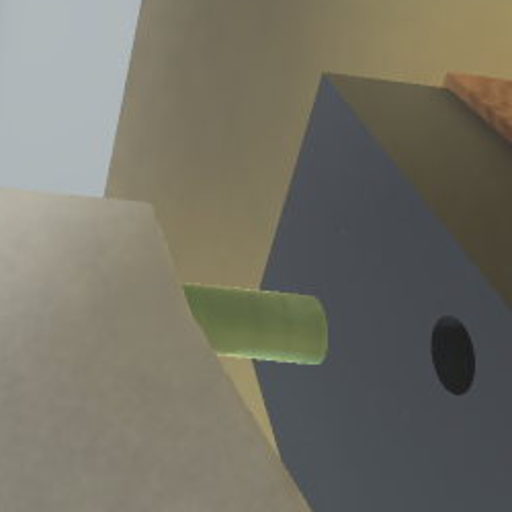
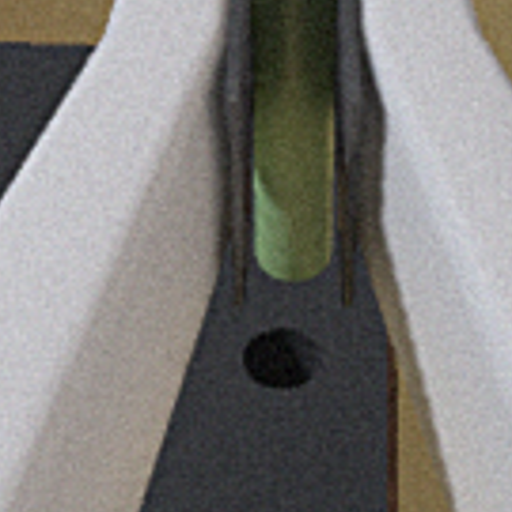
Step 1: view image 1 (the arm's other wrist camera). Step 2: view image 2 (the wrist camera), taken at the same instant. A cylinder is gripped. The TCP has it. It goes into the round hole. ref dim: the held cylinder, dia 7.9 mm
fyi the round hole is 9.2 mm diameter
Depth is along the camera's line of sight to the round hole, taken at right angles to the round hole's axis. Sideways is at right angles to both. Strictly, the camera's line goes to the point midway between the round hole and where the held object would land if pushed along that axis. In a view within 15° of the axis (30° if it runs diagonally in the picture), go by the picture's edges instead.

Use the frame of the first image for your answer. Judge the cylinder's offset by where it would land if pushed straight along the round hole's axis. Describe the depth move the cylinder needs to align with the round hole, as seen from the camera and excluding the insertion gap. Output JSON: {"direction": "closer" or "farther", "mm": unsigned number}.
{"direction": "farther", "mm": 1}
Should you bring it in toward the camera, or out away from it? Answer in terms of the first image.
Out away from it
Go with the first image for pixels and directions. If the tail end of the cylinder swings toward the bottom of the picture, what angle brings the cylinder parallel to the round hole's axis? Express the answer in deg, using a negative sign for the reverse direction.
-2.0
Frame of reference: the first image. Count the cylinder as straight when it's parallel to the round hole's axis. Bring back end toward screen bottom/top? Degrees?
Toward screen top, 2.0°
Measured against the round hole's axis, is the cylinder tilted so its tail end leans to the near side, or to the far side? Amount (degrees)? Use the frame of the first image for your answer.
near side, 2.2°
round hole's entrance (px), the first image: [452, 354]
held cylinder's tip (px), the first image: [312, 329]
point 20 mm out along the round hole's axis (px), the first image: [292, 331]
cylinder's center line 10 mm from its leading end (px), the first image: [233, 321]
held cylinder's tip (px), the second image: [293, 252]
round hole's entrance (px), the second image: [281, 358]
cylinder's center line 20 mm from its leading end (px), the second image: [293, 116]
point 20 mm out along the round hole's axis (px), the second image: [281, 234]
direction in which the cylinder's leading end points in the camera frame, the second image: [0.00, 0.77, 0.64]
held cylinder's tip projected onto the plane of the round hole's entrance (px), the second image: [293, 363]
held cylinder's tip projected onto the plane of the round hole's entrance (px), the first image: [458, 350]
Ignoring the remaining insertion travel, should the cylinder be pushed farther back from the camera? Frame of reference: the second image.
Yes.
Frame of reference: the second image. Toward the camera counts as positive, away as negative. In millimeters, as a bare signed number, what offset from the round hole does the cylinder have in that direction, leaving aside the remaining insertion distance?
1
